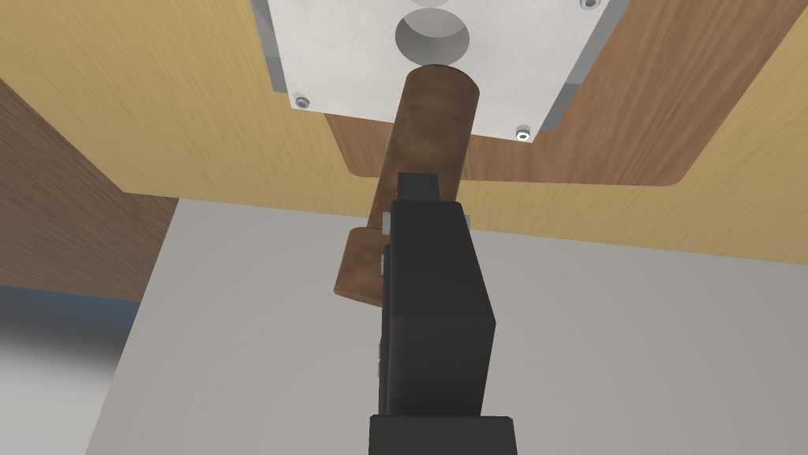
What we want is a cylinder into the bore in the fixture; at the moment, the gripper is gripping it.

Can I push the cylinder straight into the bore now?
Not yet. Swing the cylinder's tail end 7° right and 13° toward the camera, pivoting on its tip. Move the cylinder 5.3 mm left and 3.3 mm toward the camera. Then slide it straight in.
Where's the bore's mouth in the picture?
(431, 39)
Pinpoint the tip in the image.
(443, 82)
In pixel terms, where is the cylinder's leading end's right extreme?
(474, 89)
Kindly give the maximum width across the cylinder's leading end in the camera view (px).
62 px
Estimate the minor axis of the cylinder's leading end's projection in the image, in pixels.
32 px
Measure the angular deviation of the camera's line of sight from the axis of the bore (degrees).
43°
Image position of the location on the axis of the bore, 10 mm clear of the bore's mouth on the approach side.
(428, 63)
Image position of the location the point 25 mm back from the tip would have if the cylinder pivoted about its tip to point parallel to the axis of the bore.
(436, 149)
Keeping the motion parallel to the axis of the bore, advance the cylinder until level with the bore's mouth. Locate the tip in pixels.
(447, 49)
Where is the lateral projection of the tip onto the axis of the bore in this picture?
(427, 73)
